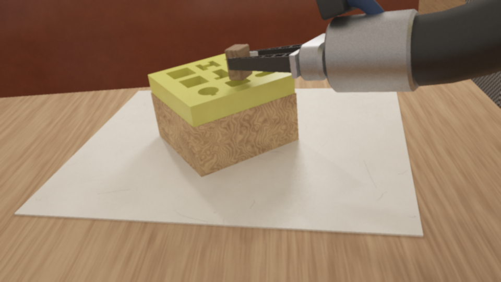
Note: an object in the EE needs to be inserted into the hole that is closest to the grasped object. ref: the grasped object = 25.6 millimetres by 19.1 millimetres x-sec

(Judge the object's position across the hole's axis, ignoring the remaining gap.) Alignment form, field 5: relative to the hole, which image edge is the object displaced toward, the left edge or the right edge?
Right edge
